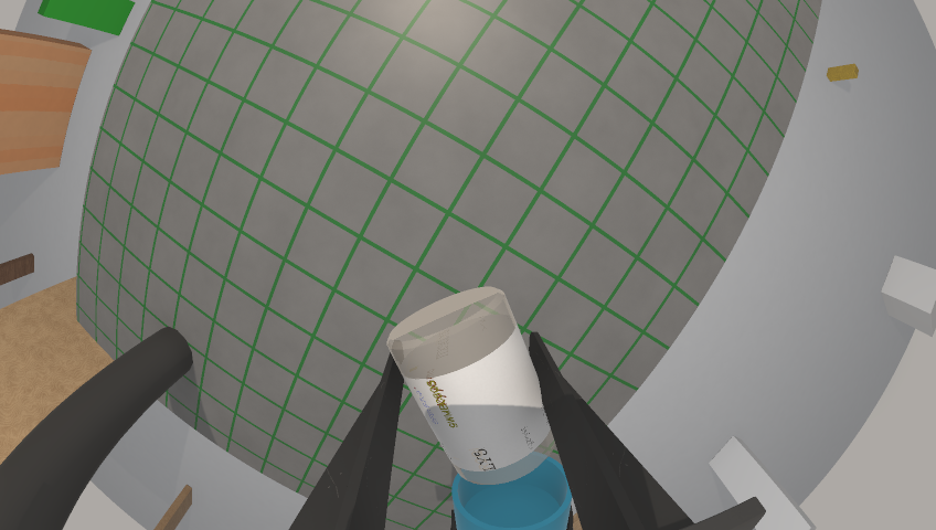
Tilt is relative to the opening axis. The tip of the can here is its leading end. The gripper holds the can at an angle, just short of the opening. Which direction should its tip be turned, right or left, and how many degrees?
Left, 19 degrees
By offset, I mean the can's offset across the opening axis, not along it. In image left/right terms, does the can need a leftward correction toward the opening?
No
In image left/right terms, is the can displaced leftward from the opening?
Yes
